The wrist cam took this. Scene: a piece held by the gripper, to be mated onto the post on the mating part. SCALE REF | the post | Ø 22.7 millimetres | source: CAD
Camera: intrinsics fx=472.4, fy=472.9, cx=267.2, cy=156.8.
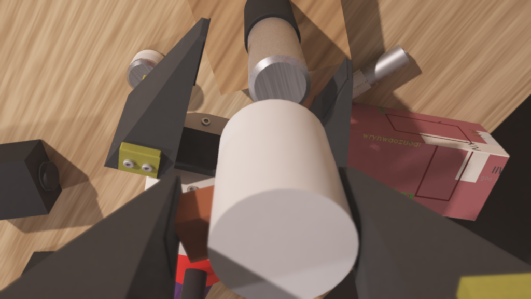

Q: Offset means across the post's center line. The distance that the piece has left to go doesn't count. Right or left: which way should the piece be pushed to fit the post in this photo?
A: It should be pushed to the right.

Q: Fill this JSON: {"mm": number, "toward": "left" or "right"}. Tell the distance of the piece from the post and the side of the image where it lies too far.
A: {"mm": 4.8, "toward": "left"}

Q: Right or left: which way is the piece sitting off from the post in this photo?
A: left

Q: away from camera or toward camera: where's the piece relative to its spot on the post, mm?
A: away from camera, 4.9 mm
